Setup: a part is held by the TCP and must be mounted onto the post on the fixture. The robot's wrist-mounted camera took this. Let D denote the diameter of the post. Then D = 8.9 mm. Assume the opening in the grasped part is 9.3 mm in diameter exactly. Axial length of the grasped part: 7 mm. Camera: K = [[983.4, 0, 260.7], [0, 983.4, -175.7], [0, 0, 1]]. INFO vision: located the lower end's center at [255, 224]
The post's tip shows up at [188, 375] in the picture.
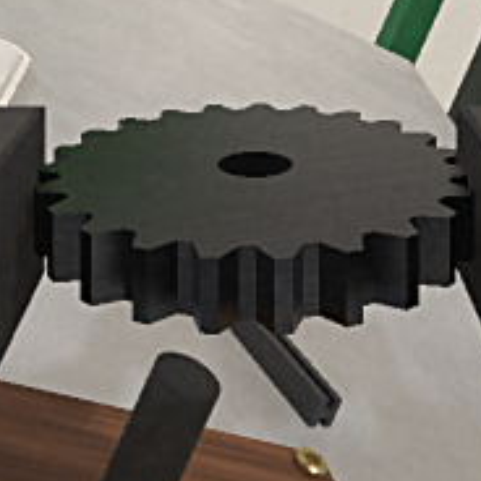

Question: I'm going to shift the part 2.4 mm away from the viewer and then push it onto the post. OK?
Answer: No. Swing the part's tail end 24 degrees to the right and 6 degrees away from the viewer, pivoting on its lower end. Then make that move, and slide it straight on.
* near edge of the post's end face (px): [180, 392]
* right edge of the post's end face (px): [220, 393]
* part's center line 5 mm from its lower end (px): [255, 183]
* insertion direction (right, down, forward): [-0.42, 0.91, -0.03]
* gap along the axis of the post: 20.9 mm
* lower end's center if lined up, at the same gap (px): [259, 219]
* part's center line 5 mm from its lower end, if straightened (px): [272, 186]
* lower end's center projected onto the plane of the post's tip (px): [182, 383]
